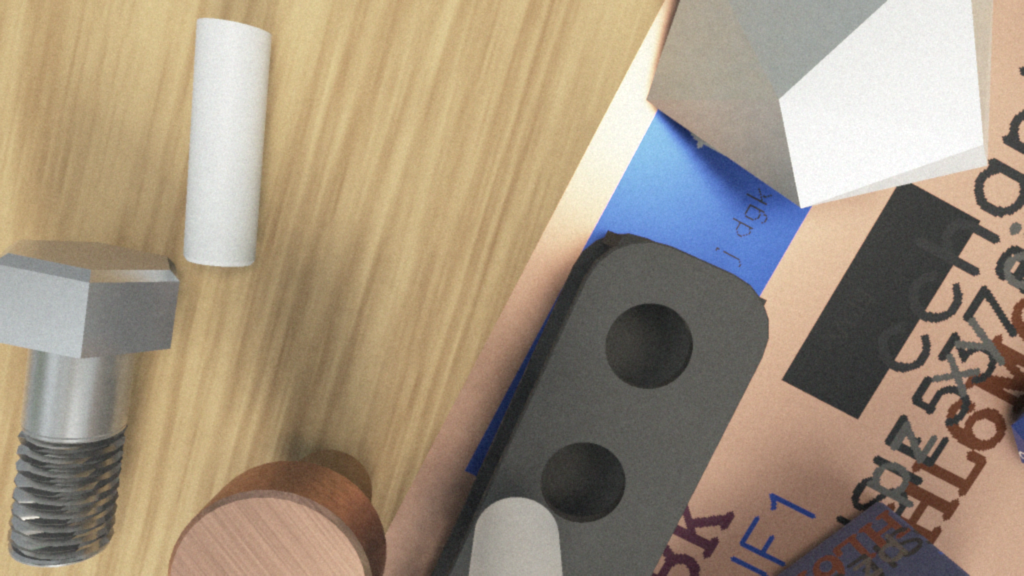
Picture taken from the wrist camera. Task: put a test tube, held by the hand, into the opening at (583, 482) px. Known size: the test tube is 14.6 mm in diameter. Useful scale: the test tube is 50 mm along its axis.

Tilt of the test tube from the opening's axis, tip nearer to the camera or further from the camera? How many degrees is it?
nearer, 3°
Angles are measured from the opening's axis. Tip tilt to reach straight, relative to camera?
3° away from the camera.
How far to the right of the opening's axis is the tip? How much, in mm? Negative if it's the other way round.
-13.6
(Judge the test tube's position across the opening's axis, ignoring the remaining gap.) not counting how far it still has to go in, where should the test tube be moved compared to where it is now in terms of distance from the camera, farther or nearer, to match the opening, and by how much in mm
farther, 1.9 mm
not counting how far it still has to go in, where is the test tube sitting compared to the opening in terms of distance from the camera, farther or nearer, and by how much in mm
nearer, 1.9 mm
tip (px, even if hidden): x=516, y=532
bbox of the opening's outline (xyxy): [540, 442, 625, 522]
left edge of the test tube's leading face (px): x=479, y=536
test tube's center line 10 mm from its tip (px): x=515, y=568
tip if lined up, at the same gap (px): x=595, y=533
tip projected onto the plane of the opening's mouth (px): x=515, y=482
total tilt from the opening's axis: 3°
